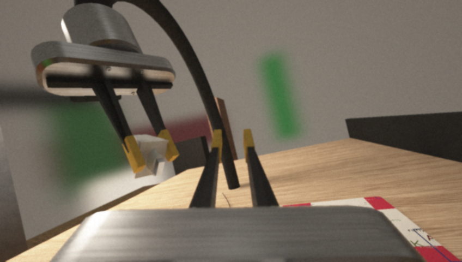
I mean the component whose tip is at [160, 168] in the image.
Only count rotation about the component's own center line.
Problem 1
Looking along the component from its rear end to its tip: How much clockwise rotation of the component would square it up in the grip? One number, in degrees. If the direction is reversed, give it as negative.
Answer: 7

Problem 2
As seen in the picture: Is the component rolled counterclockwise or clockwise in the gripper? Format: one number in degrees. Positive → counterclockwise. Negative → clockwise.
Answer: -7
